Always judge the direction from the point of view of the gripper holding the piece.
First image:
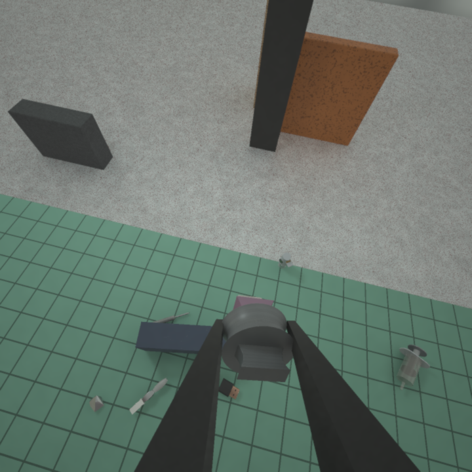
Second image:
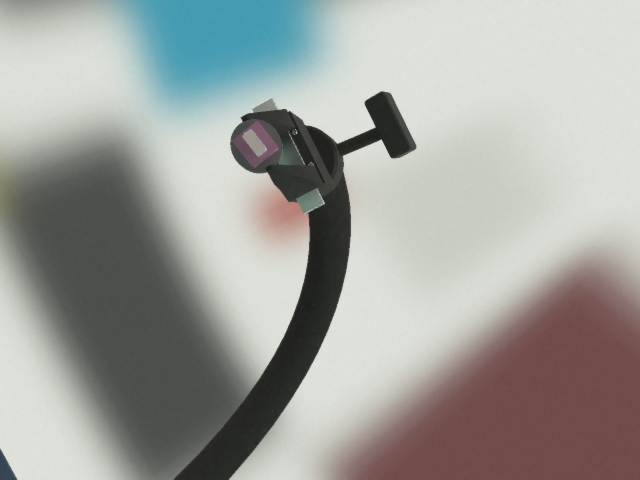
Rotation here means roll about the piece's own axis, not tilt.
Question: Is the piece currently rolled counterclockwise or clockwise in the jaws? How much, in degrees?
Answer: Clockwise, 12 deg
